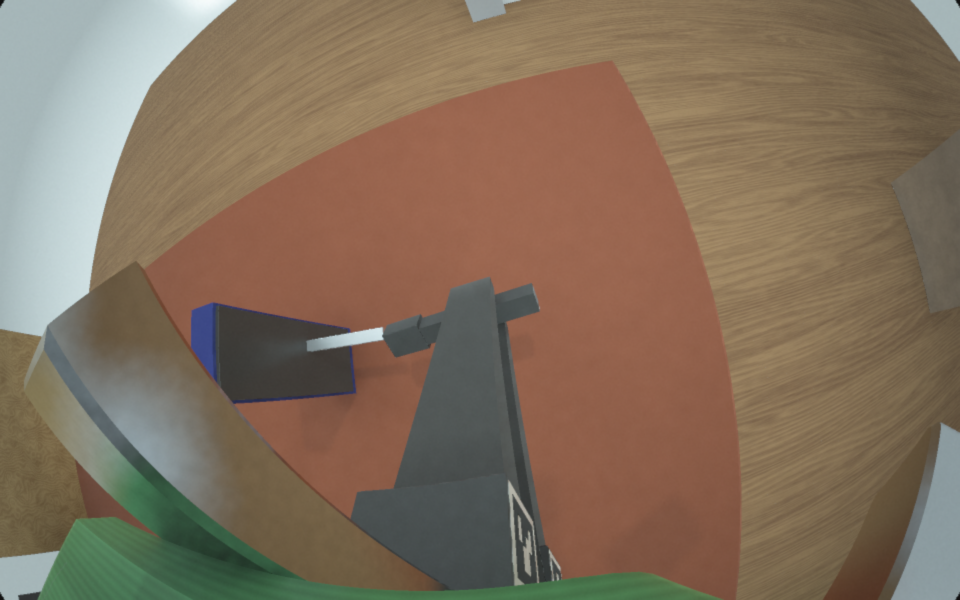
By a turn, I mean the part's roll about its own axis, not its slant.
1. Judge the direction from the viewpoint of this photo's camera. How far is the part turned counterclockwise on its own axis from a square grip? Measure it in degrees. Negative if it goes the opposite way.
0
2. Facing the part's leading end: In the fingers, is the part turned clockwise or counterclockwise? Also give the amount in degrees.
0°
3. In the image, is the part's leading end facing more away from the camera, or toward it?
Away
